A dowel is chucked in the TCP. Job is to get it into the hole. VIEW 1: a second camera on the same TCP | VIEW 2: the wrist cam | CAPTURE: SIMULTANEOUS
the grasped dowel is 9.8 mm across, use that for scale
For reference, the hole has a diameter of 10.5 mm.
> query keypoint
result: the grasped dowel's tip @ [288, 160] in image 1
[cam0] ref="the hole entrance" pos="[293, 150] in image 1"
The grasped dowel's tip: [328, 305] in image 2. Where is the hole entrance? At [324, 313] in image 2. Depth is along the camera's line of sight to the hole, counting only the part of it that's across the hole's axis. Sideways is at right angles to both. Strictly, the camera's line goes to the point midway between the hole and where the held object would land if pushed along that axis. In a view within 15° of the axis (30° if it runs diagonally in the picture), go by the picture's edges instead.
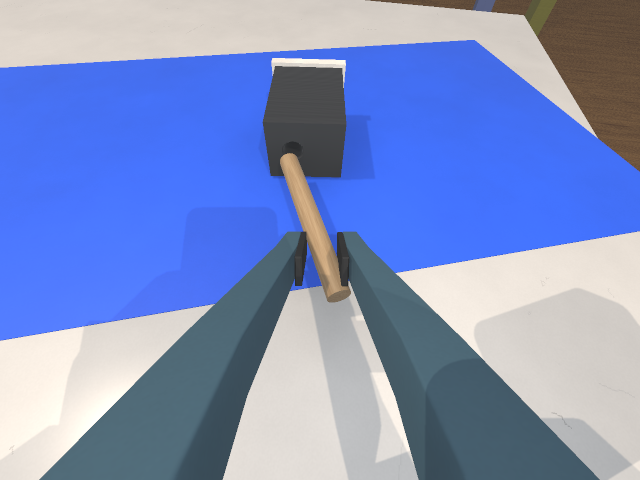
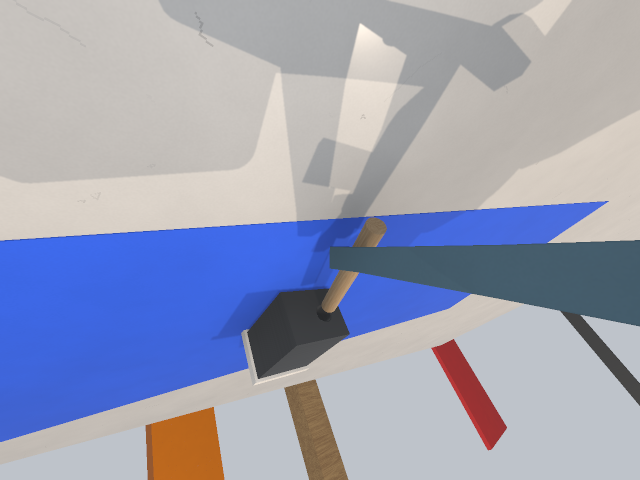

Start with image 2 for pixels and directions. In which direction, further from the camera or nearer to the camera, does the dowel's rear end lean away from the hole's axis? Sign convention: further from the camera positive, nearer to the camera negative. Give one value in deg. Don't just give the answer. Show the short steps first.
If it were straight, the dowel would be seen about 44° from end-on
It's seen about 29° from end-on
Its rear end leans 44 - 29 = 15° nearer to the camera, so its leading end points further from the camera
Answer: -15
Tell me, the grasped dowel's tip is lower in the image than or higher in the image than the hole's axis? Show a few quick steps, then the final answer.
Leading end at [328, 305], hole at [324, 313]
Gap along the axis ≈ 4.7 mm
Pushed straight in, it lands at [325, 309]
Its miss has a component of 2.7 px toward the top of the picture
Scale that way ≈ 1.53 px/mm
Offset = 2.7 / 1.53 = 1.8 mm
Answer: higher
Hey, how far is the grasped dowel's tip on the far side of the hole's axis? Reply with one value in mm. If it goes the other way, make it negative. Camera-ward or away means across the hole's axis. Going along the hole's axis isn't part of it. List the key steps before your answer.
Image 2: leading end at [328, 305], hole at [324, 313]
Image 1: leading end at [288, 160], hole at [293, 150]
Let g be the gap along the axis, d the offset away from image 2's camera, and s the offset downward in image 2
s ≈ -1.7 mm
In image 2 it looks 5.6 mm out along the axis: 0.67 g + 0.74 d = 5.6
In image 1 it looks -1.8 mm across the axis (right is positive): -0.83 d - 0.55 s = -1.8
Solving: g = 4.7 mm, d = 3.3 mm
Answer: 3.3
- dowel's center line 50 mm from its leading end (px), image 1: [315, 231]
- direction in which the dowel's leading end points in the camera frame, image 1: [-0.29, -0.78, 0.55]
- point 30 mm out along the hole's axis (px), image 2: [349, 290]
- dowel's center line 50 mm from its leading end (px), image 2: [352, 265]
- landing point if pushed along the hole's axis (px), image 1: [289, 155]
